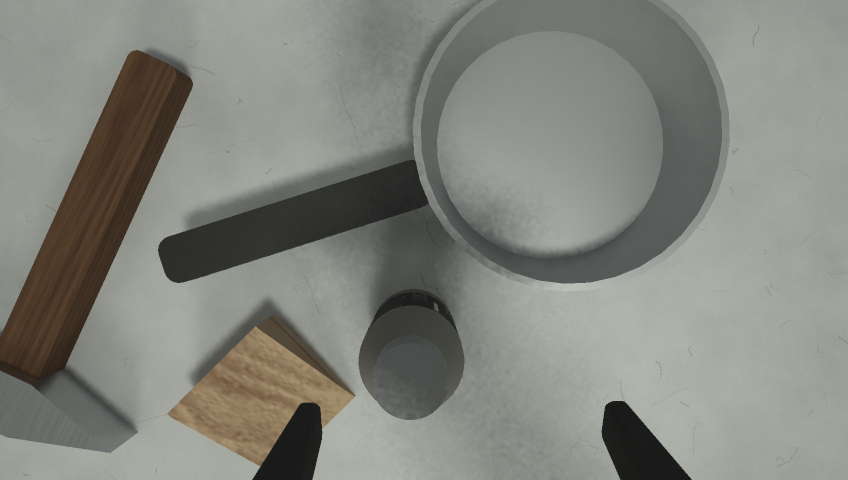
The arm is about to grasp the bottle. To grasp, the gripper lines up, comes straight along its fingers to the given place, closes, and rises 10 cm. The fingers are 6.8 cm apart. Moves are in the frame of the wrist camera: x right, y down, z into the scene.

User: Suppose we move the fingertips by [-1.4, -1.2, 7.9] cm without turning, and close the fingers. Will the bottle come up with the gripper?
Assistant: No.

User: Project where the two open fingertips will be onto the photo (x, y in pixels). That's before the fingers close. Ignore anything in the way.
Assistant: [320, 325] and [501, 324]
